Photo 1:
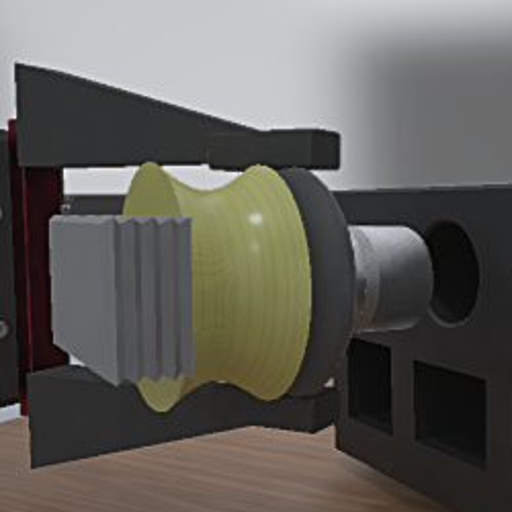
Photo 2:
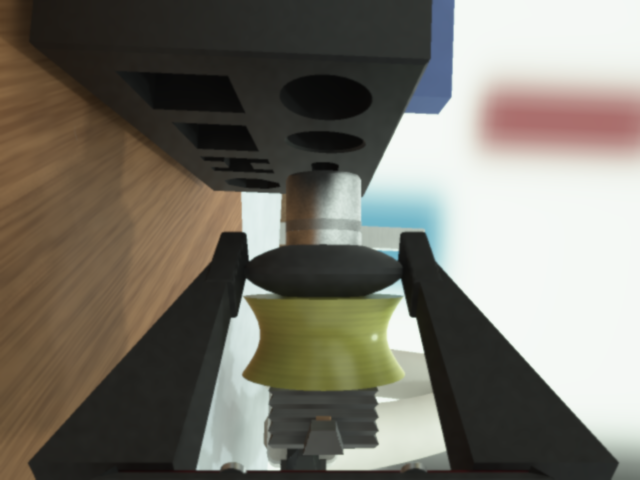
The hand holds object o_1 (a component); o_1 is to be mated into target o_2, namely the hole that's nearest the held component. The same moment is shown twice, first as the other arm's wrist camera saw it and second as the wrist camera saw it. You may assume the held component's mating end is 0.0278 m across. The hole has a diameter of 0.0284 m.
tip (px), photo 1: (405, 277)
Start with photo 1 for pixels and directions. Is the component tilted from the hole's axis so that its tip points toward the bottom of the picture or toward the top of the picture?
down
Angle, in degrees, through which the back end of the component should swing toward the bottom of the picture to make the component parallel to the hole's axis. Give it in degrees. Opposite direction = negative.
2
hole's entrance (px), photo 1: (445, 273)
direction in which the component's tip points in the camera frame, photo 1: [0.88, -0.06, 0.46]
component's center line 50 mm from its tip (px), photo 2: (323, 313)
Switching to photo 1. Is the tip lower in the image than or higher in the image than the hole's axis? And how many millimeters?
lower, 0.1 mm
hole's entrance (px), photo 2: (325, 143)
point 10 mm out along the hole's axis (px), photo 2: (324, 169)
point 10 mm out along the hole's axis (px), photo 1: (415, 276)
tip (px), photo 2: (323, 177)
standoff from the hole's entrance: 13.2 mm
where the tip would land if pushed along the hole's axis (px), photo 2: (325, 142)
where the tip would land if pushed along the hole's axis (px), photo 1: (445, 273)
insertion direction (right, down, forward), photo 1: [0.89, -0.10, 0.45]
